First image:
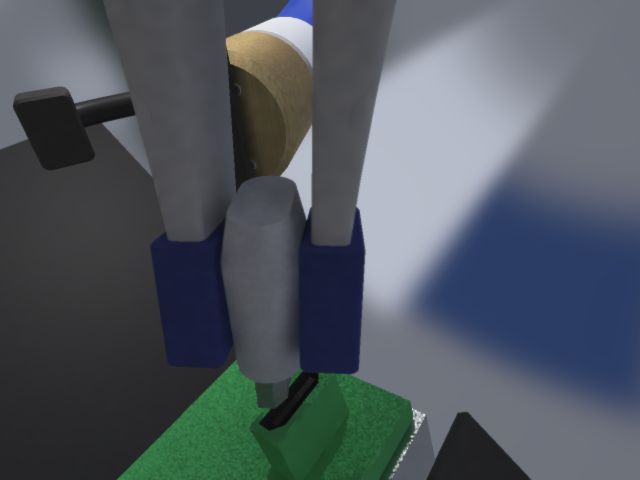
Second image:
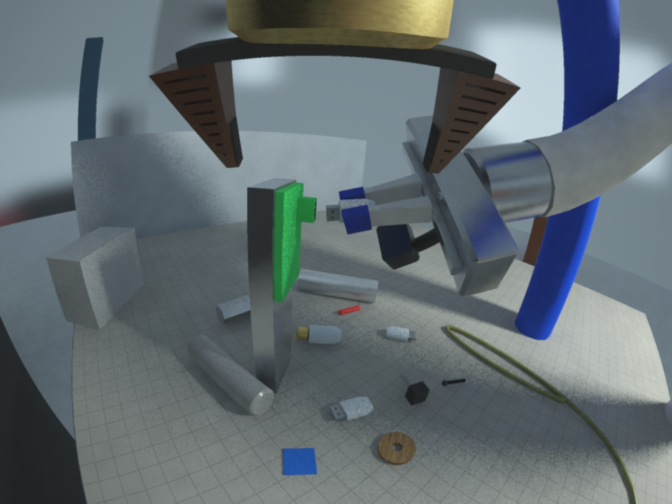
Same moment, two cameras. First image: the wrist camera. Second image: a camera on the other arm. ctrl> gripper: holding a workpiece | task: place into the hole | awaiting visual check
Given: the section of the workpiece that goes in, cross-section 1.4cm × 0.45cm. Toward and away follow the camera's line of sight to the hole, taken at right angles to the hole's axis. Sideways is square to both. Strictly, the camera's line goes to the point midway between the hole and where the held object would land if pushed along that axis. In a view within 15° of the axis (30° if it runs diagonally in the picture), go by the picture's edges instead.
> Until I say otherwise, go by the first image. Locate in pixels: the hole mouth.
(293, 397)

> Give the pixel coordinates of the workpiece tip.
(278, 373)

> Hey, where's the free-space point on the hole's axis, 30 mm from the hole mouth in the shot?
(234, 269)

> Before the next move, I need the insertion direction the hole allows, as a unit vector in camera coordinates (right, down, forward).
[0.26, 0.83, 0.49]

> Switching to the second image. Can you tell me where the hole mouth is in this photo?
(315, 210)

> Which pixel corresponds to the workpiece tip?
(326, 212)

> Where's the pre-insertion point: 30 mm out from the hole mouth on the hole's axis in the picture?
(357, 215)

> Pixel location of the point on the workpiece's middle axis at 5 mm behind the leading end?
(333, 212)

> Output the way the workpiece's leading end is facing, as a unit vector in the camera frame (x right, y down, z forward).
[-1.00, 0.07, -0.04]

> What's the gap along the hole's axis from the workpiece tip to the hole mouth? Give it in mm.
7.9 mm

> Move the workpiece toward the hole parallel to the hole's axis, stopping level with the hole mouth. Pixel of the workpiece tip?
(315, 211)

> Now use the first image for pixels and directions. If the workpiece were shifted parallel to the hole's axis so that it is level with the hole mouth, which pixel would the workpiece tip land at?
(291, 402)

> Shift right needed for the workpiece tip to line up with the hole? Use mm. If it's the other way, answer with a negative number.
0.6

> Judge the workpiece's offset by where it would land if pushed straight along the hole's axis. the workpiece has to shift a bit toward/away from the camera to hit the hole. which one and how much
away, 0.7 mm

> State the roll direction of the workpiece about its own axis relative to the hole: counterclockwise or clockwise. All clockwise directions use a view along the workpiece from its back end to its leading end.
Counterclockwise

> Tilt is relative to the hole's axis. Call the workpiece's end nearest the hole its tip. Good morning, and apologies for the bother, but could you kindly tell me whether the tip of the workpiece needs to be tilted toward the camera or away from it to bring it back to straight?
Toward

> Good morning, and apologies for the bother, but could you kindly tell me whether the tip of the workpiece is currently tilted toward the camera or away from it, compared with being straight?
Away

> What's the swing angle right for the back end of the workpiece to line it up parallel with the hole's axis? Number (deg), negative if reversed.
-13

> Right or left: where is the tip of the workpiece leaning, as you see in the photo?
left

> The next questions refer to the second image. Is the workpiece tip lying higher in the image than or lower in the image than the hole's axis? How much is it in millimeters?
0.7 mm lower

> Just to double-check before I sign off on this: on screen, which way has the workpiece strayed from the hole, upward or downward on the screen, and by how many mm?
Downward, 0.7 mm
